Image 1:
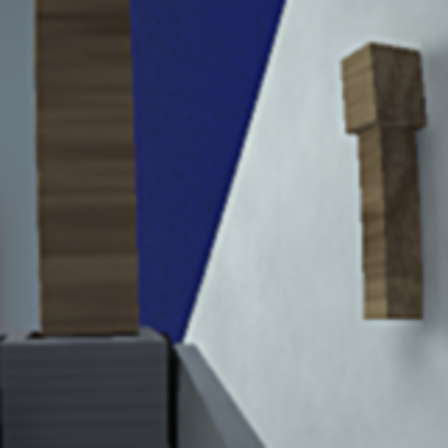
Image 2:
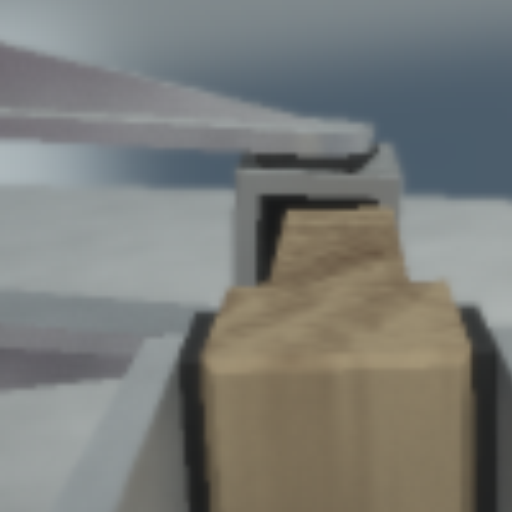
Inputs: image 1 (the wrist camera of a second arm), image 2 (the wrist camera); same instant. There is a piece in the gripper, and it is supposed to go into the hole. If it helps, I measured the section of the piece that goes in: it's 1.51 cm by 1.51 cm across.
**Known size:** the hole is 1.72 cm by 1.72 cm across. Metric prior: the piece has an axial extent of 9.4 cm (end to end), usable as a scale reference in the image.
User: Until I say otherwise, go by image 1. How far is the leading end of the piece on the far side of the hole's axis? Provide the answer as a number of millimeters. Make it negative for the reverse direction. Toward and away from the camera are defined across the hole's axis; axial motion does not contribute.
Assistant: +3.8
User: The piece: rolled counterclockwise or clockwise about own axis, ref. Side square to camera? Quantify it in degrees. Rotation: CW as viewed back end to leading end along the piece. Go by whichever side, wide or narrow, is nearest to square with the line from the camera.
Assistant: Counterclockwise, 4°
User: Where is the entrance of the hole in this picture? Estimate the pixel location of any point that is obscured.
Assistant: (82, 333)
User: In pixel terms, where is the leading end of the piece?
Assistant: (86, 330)
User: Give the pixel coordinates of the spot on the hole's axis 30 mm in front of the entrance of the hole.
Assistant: (79, 145)
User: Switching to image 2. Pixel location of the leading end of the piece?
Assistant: (341, 260)
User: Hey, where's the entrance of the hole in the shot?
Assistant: (315, 255)
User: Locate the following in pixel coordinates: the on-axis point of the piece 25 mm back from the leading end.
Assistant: (341, 298)
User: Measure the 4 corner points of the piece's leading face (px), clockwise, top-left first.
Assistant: (287, 210), (392, 207), (394, 310), (291, 313)
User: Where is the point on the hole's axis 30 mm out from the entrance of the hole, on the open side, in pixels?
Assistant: (314, 302)
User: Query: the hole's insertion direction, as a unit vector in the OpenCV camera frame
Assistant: [-0.06, -0.23, 0.97]
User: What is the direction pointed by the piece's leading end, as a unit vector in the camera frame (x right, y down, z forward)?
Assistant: [-0.05, -0.22, 0.97]
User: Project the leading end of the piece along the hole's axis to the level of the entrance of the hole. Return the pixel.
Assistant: (341, 260)
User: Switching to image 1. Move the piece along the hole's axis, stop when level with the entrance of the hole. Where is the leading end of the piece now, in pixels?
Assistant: (86, 331)
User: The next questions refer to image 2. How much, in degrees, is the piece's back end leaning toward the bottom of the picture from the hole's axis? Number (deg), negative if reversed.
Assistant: 0
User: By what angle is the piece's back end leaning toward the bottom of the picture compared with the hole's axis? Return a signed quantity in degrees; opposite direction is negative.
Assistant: 0
